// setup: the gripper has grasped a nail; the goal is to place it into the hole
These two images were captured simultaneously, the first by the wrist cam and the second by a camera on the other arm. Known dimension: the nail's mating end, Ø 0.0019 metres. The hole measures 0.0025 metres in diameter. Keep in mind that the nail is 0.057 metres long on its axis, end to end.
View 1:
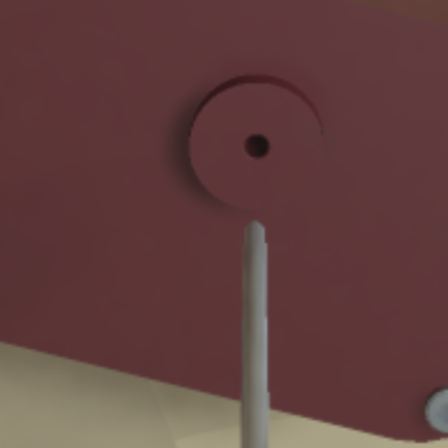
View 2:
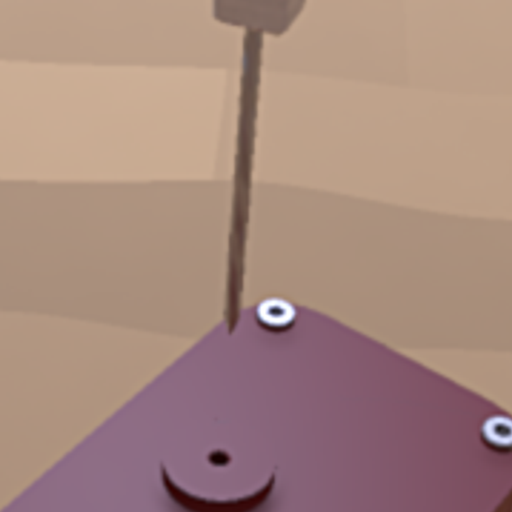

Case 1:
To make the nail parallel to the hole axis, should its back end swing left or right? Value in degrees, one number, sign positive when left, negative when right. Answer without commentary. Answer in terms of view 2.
0
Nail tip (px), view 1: (254, 221)
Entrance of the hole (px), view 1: (256, 147)
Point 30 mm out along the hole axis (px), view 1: (256, 260)
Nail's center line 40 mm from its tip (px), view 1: (254, 439)
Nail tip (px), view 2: (230, 334)
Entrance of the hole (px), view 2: (219, 458)
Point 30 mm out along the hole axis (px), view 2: (234, 265)
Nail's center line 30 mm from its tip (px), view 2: (247, 110)
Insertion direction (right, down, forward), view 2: [-0.04, 0.67, 0.74]
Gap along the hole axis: 20.3 mm
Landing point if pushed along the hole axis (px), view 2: (220, 459)
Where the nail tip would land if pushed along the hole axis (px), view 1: (254, 149)
